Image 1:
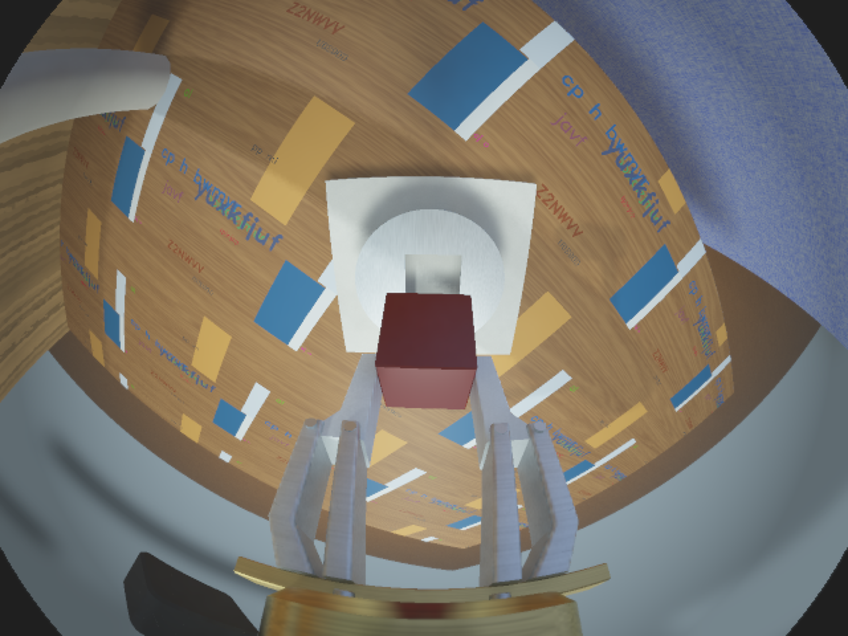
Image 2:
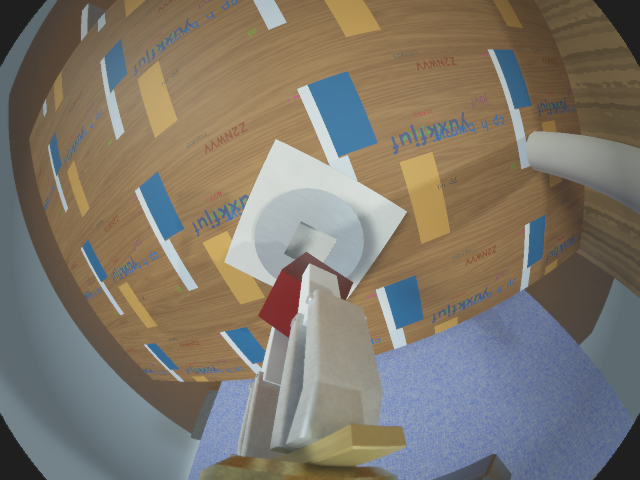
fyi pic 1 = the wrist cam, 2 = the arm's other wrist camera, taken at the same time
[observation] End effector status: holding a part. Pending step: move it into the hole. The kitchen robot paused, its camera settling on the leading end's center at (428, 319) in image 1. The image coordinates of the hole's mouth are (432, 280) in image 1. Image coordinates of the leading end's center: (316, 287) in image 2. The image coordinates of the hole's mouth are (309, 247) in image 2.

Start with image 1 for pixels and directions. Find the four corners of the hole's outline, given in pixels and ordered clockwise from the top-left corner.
(404, 254), (462, 255), (458, 305), (405, 304)

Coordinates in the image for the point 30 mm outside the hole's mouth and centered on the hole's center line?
(433, 298)

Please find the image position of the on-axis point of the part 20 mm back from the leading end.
(427, 349)

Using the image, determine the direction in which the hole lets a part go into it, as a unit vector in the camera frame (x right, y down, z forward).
[0.02, -0.52, 0.86]

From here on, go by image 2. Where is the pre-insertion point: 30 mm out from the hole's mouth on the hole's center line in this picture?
(307, 259)

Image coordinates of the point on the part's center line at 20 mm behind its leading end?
(308, 298)

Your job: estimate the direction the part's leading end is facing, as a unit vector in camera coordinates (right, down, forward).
[0.29, -0.20, 0.94]

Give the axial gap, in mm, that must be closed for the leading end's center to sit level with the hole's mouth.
Can't tell exactly from this far: probably 66 to 91 mm. A closer look would settle it.

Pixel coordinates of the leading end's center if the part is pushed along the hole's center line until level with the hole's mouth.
(319, 248)

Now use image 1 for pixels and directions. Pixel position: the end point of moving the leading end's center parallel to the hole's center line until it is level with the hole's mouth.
(428, 268)

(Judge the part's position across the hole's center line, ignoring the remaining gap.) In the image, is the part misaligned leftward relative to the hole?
Yes

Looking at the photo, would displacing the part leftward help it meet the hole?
No

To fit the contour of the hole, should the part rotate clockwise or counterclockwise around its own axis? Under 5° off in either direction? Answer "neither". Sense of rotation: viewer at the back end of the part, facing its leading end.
neither

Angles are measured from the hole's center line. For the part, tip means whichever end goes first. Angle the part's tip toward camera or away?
away

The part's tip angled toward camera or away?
toward

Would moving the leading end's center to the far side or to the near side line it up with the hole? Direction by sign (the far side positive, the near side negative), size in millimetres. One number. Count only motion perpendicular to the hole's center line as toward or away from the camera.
+10.1

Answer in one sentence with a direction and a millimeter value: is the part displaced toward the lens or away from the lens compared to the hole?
It is displaced 10.1 mm toward the lens.

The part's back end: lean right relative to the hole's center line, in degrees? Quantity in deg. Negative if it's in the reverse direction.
-1.5

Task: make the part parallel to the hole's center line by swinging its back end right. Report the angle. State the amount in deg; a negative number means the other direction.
+1.5
